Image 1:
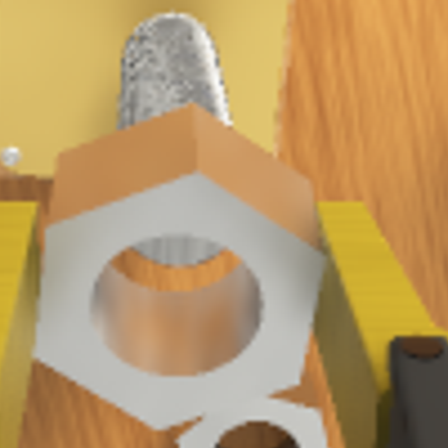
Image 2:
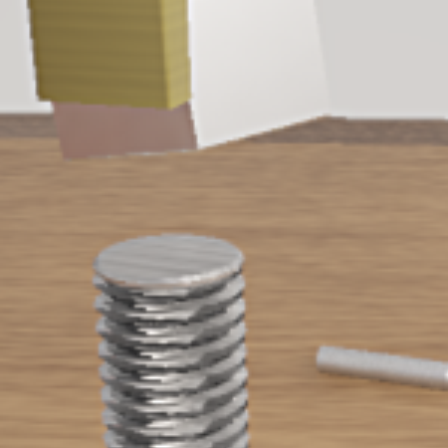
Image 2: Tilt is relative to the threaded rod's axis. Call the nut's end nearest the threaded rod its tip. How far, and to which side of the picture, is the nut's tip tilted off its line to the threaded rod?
8.2° to the right
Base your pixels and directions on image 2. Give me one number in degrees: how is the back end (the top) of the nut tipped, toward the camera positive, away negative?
-4.3°
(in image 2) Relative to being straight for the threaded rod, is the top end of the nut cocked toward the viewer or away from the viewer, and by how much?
Away from the viewer, 4.3°
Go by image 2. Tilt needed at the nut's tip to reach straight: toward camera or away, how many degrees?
Away, 4.3°
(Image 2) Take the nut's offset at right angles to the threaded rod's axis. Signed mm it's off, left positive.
-5 mm
